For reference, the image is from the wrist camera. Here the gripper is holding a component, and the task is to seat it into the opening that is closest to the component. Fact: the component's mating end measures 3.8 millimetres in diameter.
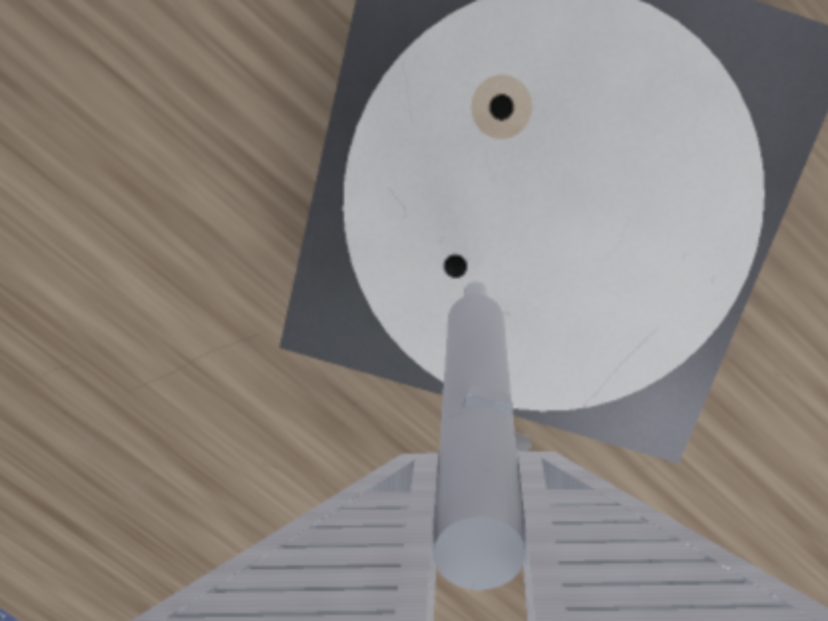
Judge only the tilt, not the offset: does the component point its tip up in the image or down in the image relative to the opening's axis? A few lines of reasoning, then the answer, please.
Tip at (475, 291)
50 mm back along its center line: (477, 452)
If it were straight, that would be at (458, 399)
The difference has a component of 53.9 px down in the image
At about 8.37 px/mm, that's 53.9 / 8.37 = 6.4 mm
Its tail end leans asin(6.4 / 50) = 7° that way, so its tip points up in the image
Answer: Up

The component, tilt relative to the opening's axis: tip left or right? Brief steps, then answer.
Tip at (475, 291)
50 mm back along its center line: (477, 452)
If it were straight, that would be at (458, 399)
The difference has a component of 18.7 px right
At about 9.05 px/mm, that's 18.7 / 9.05 = 2.1 mm
Its tail end leans asin(2.1 / 50) = 2° that way, so its tip points left
Answer: Left

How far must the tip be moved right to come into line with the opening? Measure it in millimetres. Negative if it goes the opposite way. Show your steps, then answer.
Tip at (475, 291), opening at (455, 266)
Gap along the axis ≈ 7.3 mm
Pushed straight in, it lands at (476, 281)
Its miss has a component of 21.3 px right
Scale that way ≈ 5.86 px/mm
Offset = 21.3 / 5.86 = 3.6 mm
Answer: -3.6

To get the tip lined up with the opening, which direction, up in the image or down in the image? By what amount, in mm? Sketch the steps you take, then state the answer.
Tip at (475, 291), opening at (455, 266)
Gap along the axis ≈ 7.3 mm
Pushed straight in, it lands at (476, 281)
Its miss has a component of 15.2 px down in the image
Scale that way ≈ 5.8 px/mm
Offset = 15.2 / 5.8 = 2.6 mm
Answer: Up, 2.6 mm

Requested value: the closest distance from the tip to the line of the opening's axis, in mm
4.5 mm
